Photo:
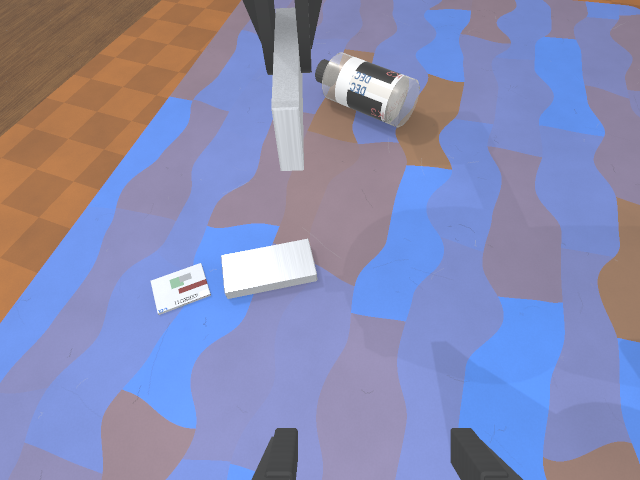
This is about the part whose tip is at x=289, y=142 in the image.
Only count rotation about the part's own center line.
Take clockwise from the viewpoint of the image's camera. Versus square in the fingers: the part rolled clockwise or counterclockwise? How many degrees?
Clockwise, 1°
